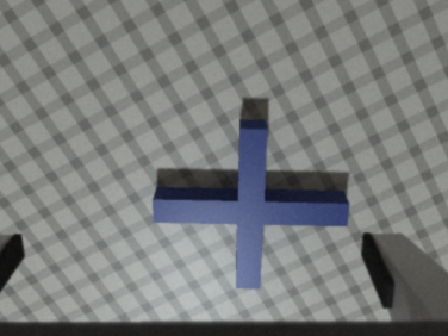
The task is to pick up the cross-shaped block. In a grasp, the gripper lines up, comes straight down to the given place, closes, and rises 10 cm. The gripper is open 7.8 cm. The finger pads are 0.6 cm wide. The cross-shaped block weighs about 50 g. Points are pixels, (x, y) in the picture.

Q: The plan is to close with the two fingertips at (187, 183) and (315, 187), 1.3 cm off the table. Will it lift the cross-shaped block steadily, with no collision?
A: Yes.
